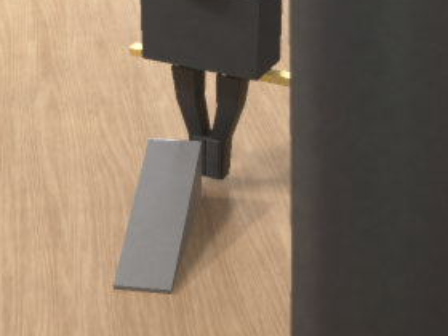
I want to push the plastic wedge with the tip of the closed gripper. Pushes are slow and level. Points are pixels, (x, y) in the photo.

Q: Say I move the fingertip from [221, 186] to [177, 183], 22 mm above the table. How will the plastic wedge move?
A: It slides, and turns counterclockwise by about 20° (seen from above).
